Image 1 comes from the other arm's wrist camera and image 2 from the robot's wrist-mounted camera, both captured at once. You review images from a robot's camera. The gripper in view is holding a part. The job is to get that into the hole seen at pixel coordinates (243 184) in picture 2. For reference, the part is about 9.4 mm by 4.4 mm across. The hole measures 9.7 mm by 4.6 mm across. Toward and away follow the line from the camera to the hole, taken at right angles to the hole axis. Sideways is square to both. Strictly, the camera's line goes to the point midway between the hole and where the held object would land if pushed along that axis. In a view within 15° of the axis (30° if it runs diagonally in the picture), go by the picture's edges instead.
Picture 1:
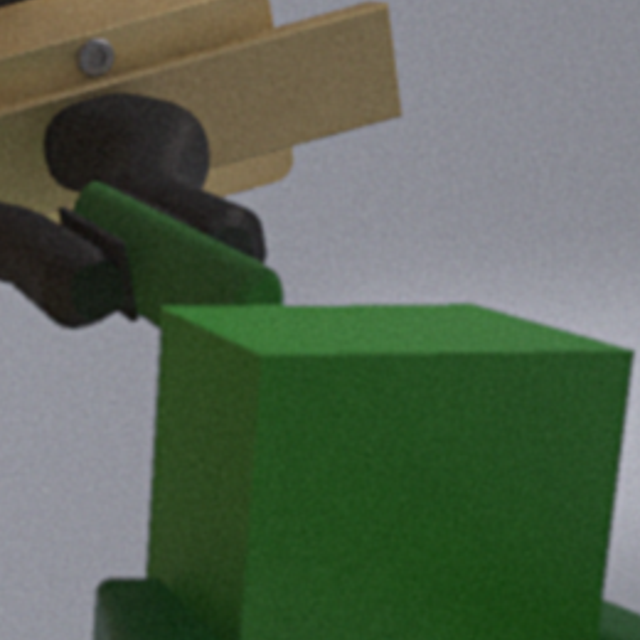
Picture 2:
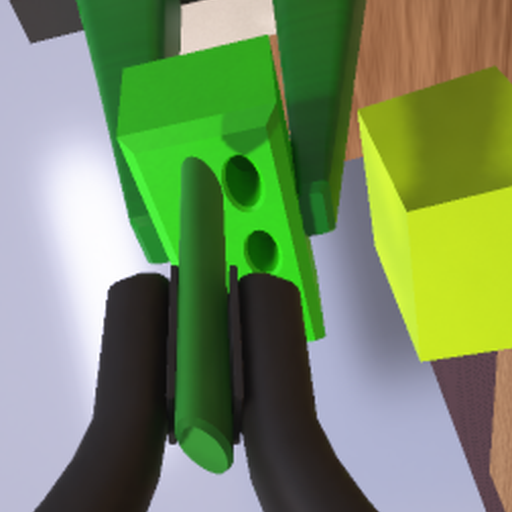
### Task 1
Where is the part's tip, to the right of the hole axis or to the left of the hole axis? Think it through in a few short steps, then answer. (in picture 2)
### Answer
Tip at (202, 183), hole at (243, 184)
Gap along the axis ≈ 6.6 mm
Pushed straight in, it lands at (202, 149)
Its miss has a component of 40.1 px left
Scale that way ≈ 7.46 px/mm
Offset = 40.1 / 7.46 = 5.4 mm
Final answer: left
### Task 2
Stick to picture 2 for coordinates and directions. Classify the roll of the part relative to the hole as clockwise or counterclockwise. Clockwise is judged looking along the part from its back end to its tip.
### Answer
counterclockwise
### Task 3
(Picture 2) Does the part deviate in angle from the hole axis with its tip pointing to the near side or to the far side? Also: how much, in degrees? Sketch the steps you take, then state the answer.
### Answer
If it were straight, the part would be seen about 42° from end-on
It's seen about 37° from end-on
Its back end leans 42 - 37 = 5° to the near side, so its tip points to the far side
Final answer: far side, 5°
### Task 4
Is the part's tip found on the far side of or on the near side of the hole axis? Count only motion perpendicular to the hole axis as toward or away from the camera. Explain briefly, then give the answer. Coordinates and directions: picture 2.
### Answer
Picture 2: tip at (202, 183), hole at (243, 184)
Picture 1: tip at (256, 329), hole at (234, 448)
Let g be the gap along the axis, d the offset away from picture 2's camera, and s the offset to the right in picture 2
s ≈ -5.4 mm
In picture 2 it looks -0.5 mm out along the axis: 0.67 g + 0.74 d + 0.03 s = -0.5
In picture 1 it looks 3.8 mm out along the axis: 0.47 g - 0.62 d + 0.62 s = 3.8
Solving: g = 6.7 mm, d = -6.5 mm
Final answer: near side
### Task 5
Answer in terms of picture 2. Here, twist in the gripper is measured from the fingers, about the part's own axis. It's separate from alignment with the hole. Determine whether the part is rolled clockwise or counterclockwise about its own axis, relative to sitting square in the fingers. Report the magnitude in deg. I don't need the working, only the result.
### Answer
counterclockwise, 22°
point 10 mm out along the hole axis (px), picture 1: (180, 413)
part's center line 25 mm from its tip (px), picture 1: (135, 256)
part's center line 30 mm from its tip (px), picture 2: (204, 370)
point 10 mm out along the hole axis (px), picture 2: (247, 237)
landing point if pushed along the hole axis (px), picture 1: (298, 347)
